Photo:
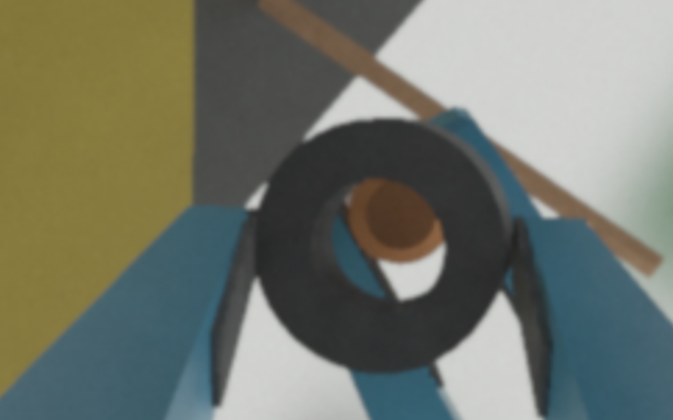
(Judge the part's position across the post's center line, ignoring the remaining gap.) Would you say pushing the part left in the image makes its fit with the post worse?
Yes
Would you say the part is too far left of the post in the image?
Yes
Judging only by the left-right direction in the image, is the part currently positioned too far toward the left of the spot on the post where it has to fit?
Yes
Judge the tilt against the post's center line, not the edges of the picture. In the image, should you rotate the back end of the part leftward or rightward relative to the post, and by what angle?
Rightward, 10°
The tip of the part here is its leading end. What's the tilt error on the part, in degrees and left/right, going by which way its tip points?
10° right
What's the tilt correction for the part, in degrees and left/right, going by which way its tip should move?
10° left
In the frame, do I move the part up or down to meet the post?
up
